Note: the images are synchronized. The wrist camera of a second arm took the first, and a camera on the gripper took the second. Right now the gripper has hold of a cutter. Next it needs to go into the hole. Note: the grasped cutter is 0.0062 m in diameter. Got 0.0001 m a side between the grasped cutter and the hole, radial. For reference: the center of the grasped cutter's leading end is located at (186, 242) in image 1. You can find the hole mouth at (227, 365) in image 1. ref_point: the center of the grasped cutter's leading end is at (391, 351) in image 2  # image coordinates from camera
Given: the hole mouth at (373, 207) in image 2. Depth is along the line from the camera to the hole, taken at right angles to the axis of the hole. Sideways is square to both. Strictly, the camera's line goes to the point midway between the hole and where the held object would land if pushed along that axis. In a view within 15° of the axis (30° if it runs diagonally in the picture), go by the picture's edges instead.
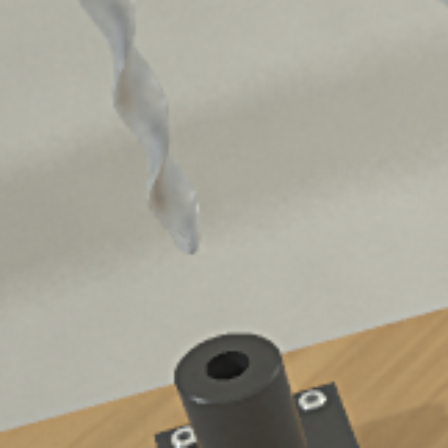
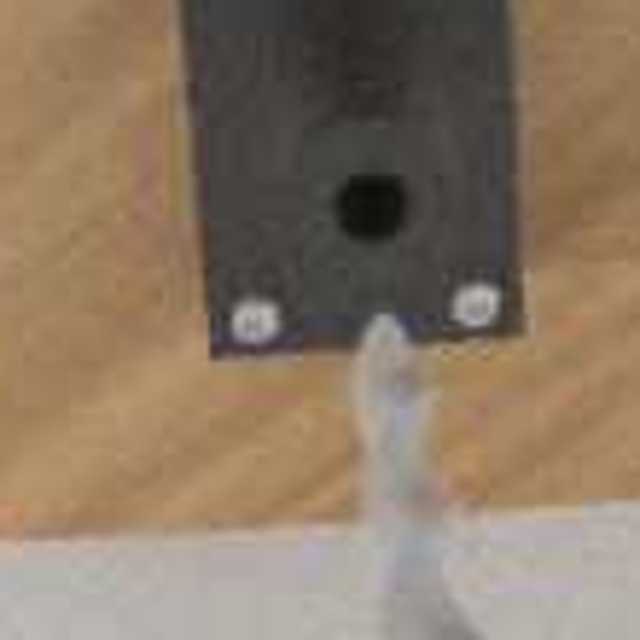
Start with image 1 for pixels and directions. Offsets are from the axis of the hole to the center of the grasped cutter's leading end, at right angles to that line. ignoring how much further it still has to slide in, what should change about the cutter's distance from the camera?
make it farther
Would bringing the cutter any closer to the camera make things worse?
Yes
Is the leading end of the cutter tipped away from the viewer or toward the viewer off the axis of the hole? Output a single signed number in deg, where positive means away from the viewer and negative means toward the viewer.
0
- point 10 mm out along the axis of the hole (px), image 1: (211, 316)
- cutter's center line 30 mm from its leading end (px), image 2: (421, 573)
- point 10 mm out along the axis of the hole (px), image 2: (379, 255)
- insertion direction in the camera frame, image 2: [0.00, -0.25, 0.97]
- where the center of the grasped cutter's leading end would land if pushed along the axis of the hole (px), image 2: (372, 221)
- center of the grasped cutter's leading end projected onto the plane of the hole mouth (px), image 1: (228, 370)
